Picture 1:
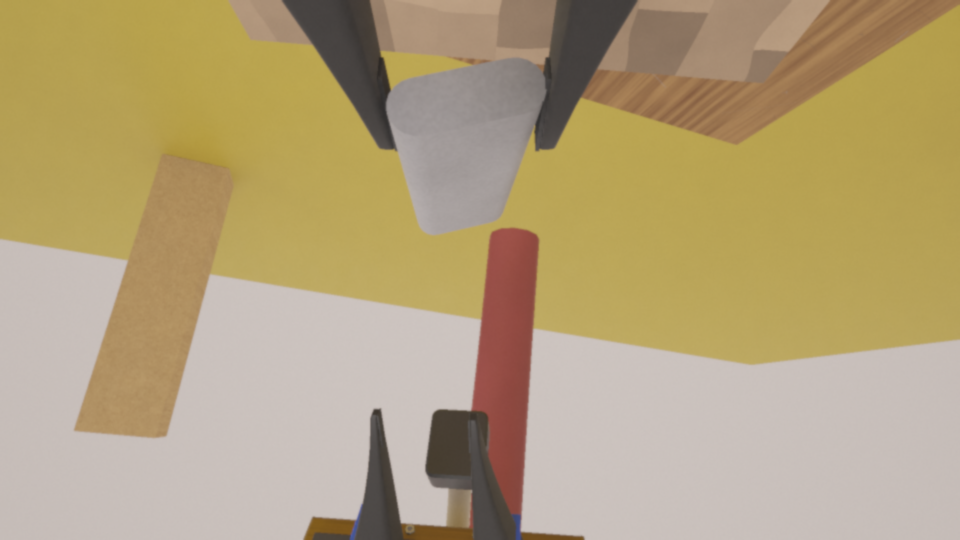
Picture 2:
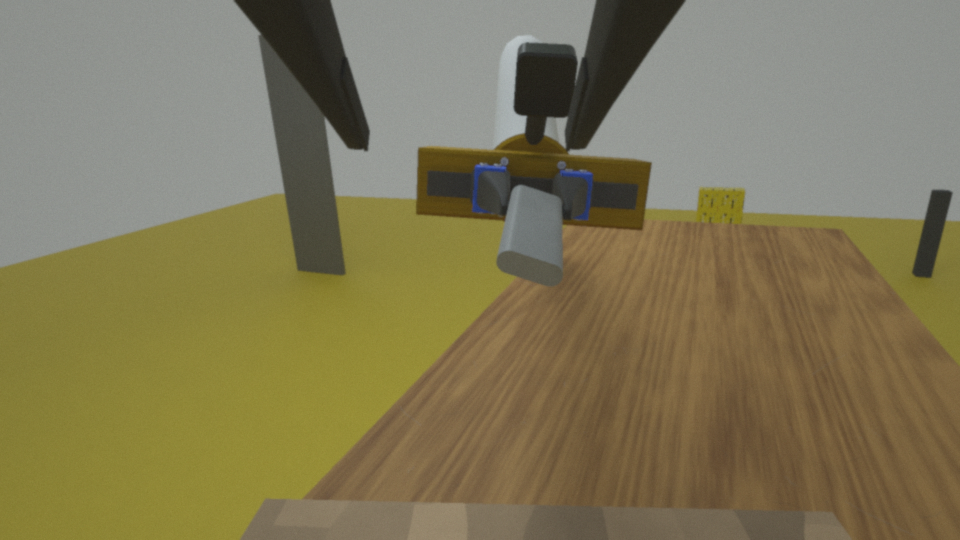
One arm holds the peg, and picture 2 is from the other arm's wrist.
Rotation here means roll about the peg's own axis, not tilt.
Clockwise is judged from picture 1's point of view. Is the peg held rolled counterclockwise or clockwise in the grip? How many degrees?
Counterclockwise, 14°
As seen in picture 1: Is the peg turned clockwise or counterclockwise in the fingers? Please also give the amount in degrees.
Counterclockwise, 14°
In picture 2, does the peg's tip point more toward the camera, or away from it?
Toward
